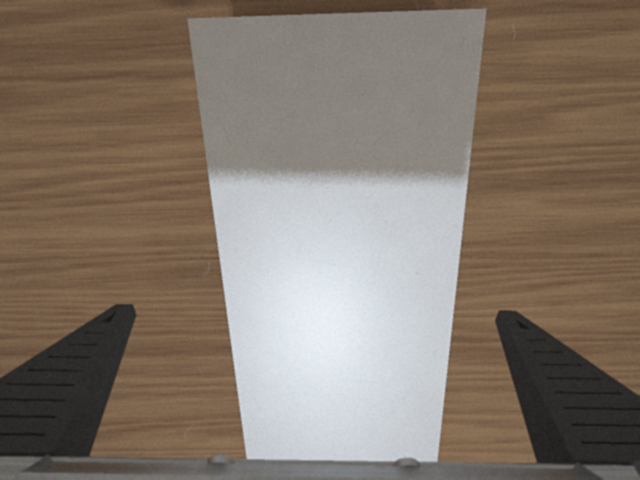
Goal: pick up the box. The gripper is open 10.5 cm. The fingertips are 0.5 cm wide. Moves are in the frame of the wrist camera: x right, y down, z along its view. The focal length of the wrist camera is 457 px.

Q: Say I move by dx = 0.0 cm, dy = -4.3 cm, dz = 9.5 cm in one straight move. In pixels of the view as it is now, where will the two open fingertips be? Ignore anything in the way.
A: (212, 193) and (423, 197)

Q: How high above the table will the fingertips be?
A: 1.4 cm

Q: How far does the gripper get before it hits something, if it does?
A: About 4.2 cm
